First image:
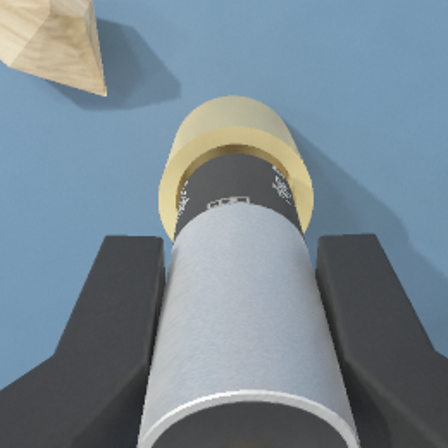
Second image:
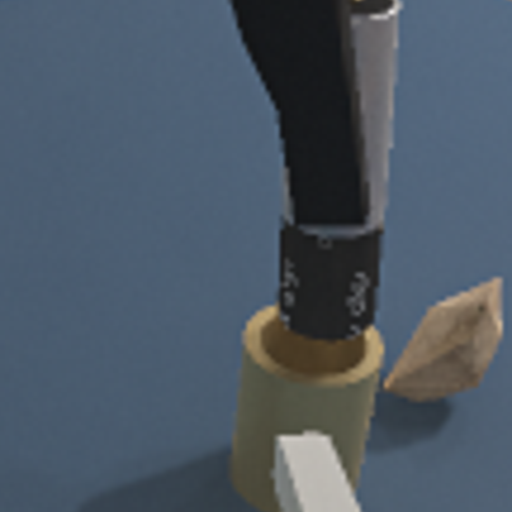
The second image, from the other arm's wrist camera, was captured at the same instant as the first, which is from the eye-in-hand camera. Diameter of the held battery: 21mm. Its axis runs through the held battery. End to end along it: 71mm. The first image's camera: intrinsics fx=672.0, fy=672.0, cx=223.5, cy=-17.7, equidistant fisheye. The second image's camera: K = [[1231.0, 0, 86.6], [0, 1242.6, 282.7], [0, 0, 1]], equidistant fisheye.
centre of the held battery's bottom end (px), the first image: (236, 205)
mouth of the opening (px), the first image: (235, 201)
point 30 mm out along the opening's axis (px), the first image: (239, 260)
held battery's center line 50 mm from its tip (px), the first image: (243, 360)
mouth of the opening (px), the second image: (314, 341)
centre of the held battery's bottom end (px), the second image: (326, 313)
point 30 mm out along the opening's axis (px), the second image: (330, 222)
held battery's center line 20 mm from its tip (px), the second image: (331, 231)
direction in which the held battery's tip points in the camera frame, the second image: [0.05, 0.84, 0.54]
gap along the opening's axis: 8 mm
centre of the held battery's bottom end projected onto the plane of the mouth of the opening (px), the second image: (321, 343)
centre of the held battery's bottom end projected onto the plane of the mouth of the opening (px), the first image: (236, 193)
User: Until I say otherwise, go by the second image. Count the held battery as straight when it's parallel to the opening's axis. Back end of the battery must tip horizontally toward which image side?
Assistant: Right
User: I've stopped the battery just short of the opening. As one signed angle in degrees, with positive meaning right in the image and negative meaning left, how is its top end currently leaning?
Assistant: -4°
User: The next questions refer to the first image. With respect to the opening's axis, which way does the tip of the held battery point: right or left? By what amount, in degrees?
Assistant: 0 degrees
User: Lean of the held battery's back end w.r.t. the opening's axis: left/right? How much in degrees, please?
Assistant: 0 degrees
